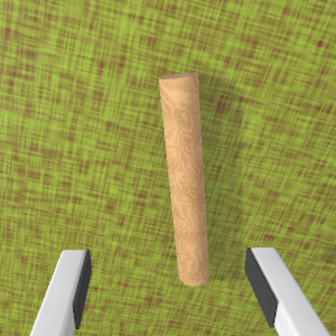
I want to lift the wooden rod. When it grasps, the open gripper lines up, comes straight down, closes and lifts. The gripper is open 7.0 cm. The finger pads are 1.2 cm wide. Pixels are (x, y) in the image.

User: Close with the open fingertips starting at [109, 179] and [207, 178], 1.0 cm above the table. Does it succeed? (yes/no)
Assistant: yes
